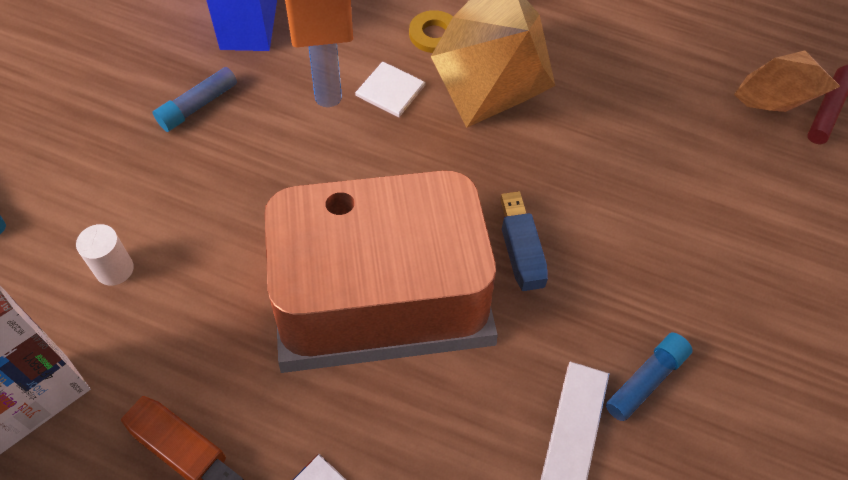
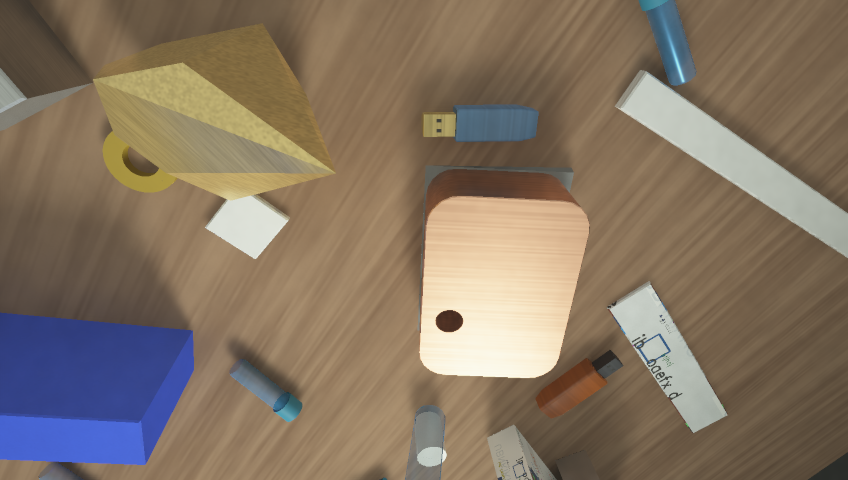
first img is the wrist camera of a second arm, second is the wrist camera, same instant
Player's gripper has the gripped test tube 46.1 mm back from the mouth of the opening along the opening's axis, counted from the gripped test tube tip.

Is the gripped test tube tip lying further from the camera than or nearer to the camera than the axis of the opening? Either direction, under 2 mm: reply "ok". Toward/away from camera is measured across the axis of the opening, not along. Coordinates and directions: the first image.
further
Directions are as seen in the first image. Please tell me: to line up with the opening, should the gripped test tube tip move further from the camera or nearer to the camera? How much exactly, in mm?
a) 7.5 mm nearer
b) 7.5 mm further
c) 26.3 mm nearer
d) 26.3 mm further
a
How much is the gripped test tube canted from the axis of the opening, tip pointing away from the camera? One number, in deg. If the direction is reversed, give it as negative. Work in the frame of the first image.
-6
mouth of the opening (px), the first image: (339, 203)
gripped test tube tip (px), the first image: (328, 99)
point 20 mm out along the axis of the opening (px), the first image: (335, 168)
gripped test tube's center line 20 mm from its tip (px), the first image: (323, 49)
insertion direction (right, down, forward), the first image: [-0.01, 0.60, 0.80]
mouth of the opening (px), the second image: (449, 321)
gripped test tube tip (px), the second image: (430, 414)
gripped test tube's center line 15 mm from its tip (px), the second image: (425, 459)
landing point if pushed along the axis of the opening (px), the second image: (430, 320)
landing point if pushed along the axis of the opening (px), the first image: (338, 188)
